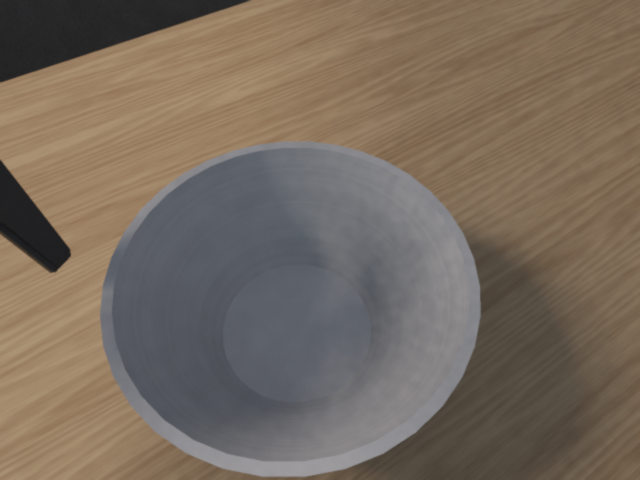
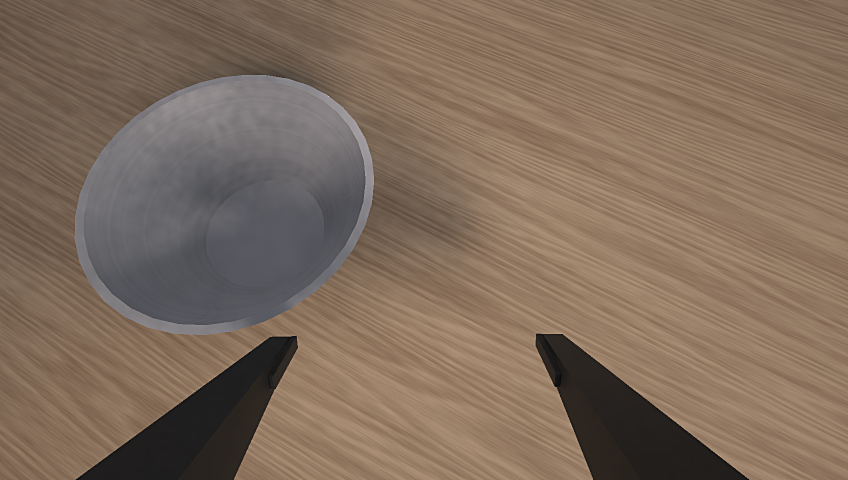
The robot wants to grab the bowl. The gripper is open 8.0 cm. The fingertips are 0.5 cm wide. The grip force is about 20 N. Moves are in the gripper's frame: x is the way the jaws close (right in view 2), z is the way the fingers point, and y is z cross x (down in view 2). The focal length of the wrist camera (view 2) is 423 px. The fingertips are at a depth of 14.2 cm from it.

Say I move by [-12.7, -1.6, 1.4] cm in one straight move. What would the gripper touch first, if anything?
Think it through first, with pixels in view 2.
Path of the gripper's tip: [416, 340] to [62, 283]
Height above the table: 5.3 cm to 5.3 cm
Nothing is in the way.
Answer: Nothing
